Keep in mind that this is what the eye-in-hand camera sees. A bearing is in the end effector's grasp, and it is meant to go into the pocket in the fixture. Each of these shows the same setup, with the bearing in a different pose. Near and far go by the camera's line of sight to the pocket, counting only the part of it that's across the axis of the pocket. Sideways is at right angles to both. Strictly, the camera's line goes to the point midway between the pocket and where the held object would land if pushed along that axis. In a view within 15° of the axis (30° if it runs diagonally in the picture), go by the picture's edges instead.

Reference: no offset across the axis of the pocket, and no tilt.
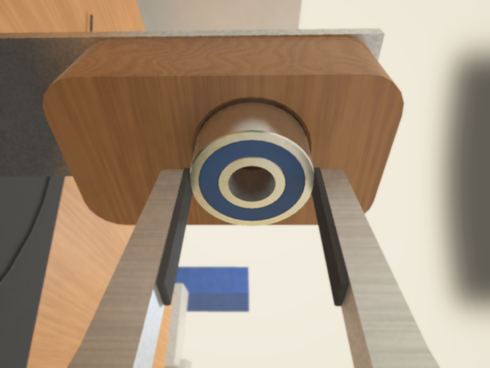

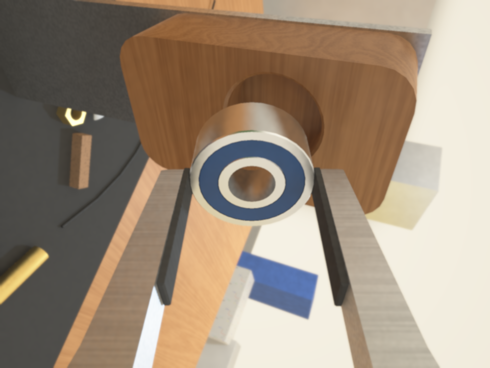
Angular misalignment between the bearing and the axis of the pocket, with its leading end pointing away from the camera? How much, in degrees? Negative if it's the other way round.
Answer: 10

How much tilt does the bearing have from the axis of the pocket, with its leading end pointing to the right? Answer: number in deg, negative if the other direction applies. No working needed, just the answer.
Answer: -19

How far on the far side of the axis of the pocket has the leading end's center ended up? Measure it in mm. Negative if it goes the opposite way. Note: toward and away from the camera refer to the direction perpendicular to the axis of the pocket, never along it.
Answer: 0.0
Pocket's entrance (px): (271, 123)

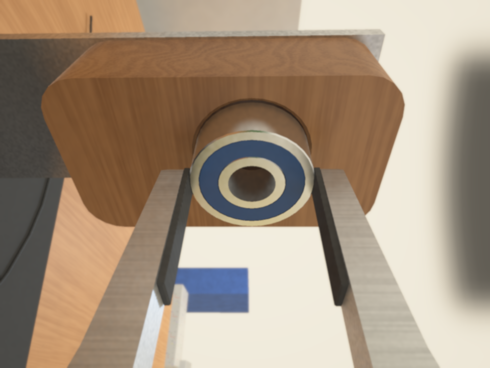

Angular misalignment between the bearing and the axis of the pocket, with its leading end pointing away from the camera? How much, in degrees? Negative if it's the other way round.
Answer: 0

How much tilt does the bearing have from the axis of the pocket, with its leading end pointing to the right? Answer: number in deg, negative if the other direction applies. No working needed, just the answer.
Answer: 0

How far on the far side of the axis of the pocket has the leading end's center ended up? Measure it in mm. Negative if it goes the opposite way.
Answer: 0.0
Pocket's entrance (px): (251, 153)
